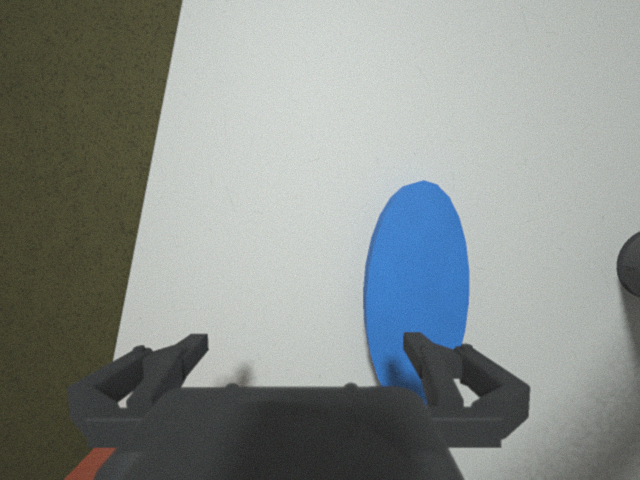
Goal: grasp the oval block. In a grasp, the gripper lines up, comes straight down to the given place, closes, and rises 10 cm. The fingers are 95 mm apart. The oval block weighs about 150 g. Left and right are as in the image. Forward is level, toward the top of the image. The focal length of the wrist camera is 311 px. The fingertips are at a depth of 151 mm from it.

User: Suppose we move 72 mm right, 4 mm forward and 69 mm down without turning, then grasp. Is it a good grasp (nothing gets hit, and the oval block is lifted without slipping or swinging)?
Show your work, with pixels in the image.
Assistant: Open fingertips: (345, 296) and (481, 294)
Their height above the table: 12 mm
Way in: clear.
The fingers overlap it by 8 mm from their tips.
Width at the pads: 69 mm
Once gripped, the pads press on it head-on.
Weight: about 150 g
Center of mass: (413, 296), 2 mm horizontally from the middle of where it's gripped
The pads can hold that.
Answer: Yes.

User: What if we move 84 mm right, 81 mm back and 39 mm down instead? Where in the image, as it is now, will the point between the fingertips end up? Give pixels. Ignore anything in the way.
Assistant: (441, 438)

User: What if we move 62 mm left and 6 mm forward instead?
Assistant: (178, 329)
